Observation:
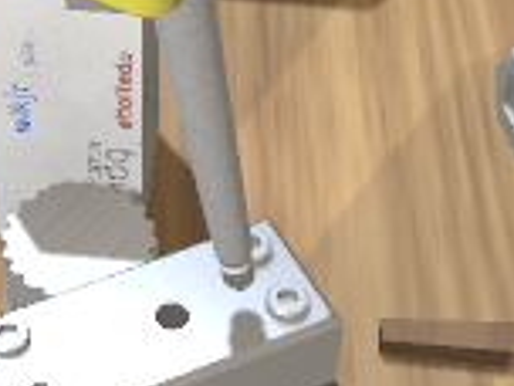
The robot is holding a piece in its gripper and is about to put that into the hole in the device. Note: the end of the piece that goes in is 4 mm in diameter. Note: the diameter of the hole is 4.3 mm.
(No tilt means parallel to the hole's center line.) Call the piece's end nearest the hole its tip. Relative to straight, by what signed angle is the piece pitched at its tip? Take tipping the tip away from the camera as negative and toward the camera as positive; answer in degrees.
-4°

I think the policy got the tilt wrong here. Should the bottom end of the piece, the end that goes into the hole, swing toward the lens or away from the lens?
toward

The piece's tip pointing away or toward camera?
away

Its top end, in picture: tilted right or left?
left

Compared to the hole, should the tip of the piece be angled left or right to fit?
Left.

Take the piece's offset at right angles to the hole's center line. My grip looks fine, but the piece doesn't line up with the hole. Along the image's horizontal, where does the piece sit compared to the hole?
To the right of it.

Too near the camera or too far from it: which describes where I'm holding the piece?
Too far from it.

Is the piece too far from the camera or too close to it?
Too far from the camera, by 1.9 mm.

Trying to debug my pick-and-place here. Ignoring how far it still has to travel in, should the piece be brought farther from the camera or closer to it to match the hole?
Closer
